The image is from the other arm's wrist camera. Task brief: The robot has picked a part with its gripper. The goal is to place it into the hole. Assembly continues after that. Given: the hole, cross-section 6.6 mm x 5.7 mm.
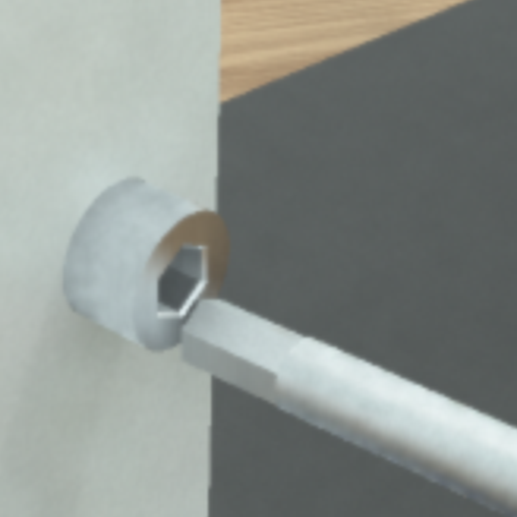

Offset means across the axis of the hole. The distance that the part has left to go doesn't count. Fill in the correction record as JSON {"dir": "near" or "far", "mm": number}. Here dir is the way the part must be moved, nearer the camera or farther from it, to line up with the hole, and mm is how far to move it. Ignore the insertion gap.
{"dir": "near", "mm": 5.2}
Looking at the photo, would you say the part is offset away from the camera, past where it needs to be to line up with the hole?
Yes
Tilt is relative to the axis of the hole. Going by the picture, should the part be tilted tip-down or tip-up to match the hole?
tip-up
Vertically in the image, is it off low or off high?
Low
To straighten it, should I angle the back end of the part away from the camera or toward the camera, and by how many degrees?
Toward the camera, 2 degrees
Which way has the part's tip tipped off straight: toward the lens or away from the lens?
Toward the lens, by 2°.
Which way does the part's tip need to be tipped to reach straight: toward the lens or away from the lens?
Away from the lens, by 2°.
